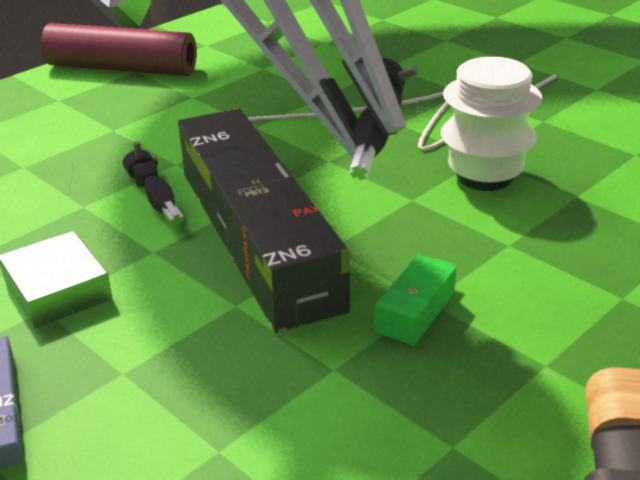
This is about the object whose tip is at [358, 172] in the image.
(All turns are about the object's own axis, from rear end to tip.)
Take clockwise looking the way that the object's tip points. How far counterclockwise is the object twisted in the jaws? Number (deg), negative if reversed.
16

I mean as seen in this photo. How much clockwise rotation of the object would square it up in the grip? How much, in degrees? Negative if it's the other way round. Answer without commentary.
-16

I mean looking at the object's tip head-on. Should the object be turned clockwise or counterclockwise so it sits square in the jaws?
Counterclockwise

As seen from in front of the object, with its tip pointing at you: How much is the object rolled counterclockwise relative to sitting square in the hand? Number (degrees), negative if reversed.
-16
